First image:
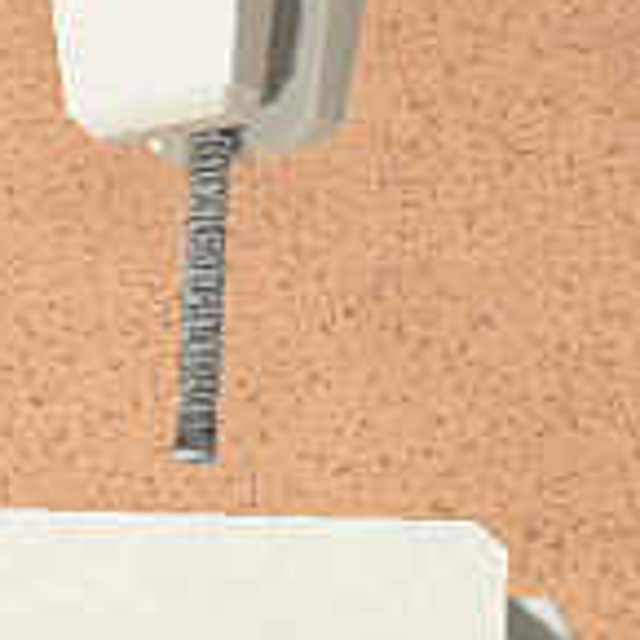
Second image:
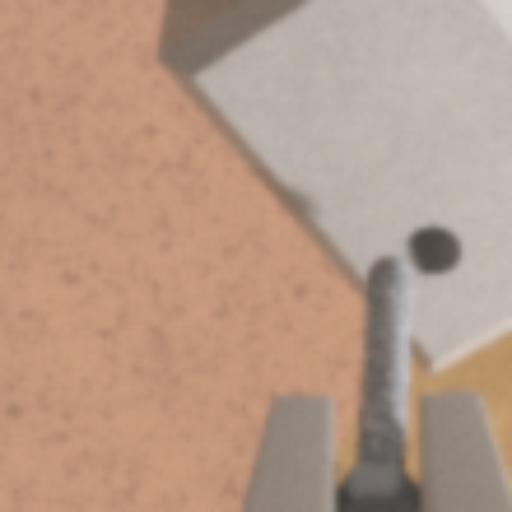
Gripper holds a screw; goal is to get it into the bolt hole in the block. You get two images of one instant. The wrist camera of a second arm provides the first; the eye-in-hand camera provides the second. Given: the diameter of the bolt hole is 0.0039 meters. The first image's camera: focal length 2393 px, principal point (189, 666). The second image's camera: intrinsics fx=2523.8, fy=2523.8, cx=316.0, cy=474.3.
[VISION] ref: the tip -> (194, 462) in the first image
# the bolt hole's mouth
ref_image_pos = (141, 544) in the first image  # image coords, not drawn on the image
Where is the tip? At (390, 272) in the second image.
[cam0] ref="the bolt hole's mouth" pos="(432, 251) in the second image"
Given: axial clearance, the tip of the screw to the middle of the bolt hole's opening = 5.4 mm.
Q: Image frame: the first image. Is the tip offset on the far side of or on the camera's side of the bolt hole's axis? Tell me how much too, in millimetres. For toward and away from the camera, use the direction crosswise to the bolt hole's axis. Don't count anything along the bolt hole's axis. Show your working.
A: The first image: tip at (194, 462), bolt hole at (141, 544)
The second image: tip at (390, 272), bolt hole at (432, 251)
Let g be the gap along the axis, d the offset away from the first image's camera, and s the offset to the right in the first image
s ≈ 3.1 mm
In the first image it looks 5.2 mm out along the axis: 0.99 g - 0.13 d = 5.2
In the second image it looks -2.8 mm across the axis (right is positive): -0.78 d - 0.63 s = -2.8
Solving: g = 5.4 mm, d = 1.1 mm
Final answer: 1.1 mm to the far side
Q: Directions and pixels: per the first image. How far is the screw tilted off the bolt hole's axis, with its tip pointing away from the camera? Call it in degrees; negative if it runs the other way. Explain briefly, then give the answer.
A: Tip at (194, 462)
20 mm back along its center line: (208, 150)
If it were straight, that would be at (205, 149)
The difference has a component of 1.1 px away from the camera
At about 4.73 px/mm, that's 1.1 / 4.73 = 0.2 mm
Its back end leans asin(0.2 / 20) = 1° that way, so its tip points towards the camera
Final answer: -1
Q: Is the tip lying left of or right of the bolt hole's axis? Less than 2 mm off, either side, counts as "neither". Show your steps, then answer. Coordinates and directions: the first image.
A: Tip at (194, 462), bolt hole at (141, 544)
Gap along the axis ≈ 5.4 mm
Pushed straight in, it lands at (191, 548)
Its miss has a component of 50.4 px right
Scale that way ≈ 16.11 px/mm
Offset = 50.4 / 16.11 = 3.1 mm
Final answer: Right
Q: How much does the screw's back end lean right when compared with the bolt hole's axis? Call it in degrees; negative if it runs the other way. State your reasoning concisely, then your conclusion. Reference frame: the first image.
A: Tip at (194, 462)
20 mm back along its center line: (208, 150)
If it were straight, that would be at (205, 149)
The difference has a component of 3.3 px right
At about 15.81 px/mm, that's 3.3 / 15.81 = 0.2 mm
Its back end leans asin(0.2 / 20) = 1° that way, so its tip points left
Final answer: 1
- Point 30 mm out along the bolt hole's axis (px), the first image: (158, 71)
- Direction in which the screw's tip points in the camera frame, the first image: [-0.04, 0.99, -0.10]
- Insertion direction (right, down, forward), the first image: [-0.03, 1.00, -0.08]
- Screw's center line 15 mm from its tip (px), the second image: (383, 408)
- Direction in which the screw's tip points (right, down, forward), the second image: [0.05, -0.61, 0.79]
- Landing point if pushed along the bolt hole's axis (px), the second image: (391, 228)
